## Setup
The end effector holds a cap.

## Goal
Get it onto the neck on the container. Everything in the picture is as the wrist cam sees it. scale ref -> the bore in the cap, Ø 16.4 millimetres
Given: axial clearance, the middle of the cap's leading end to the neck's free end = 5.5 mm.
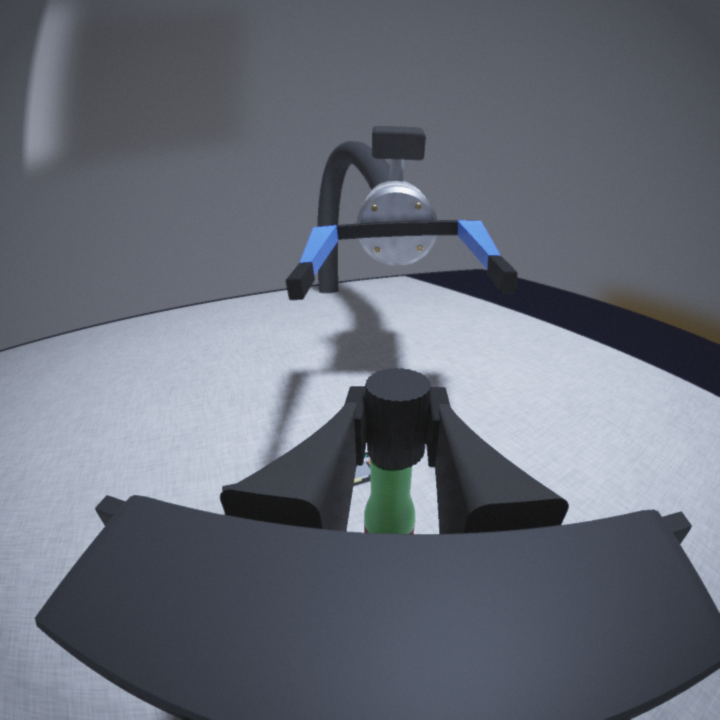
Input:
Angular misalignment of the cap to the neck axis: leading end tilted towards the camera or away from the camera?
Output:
Away
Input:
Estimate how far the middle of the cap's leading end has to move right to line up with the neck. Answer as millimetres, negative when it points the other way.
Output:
-1.5
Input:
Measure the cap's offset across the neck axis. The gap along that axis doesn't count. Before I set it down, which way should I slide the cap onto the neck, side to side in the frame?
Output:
Left
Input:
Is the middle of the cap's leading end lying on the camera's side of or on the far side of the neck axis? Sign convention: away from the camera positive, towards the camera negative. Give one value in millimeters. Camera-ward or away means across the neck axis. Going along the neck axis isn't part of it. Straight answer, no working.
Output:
-2.7
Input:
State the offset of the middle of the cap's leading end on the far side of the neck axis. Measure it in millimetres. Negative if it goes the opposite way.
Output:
-2.7
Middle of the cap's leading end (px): [396, 449]
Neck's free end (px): [391, 456]
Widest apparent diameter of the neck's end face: 43 px
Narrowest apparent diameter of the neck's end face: 27 px
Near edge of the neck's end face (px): [391, 471]
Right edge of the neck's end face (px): [413, 456]
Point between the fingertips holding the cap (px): [397, 409]
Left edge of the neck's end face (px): [370, 456]
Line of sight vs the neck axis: 50°
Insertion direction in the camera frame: [0.03, 0.92, 0.39]
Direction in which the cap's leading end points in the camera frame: [0.03, 0.90, 0.43]
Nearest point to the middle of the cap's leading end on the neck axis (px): [391, 444]
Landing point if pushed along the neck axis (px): [395, 461]
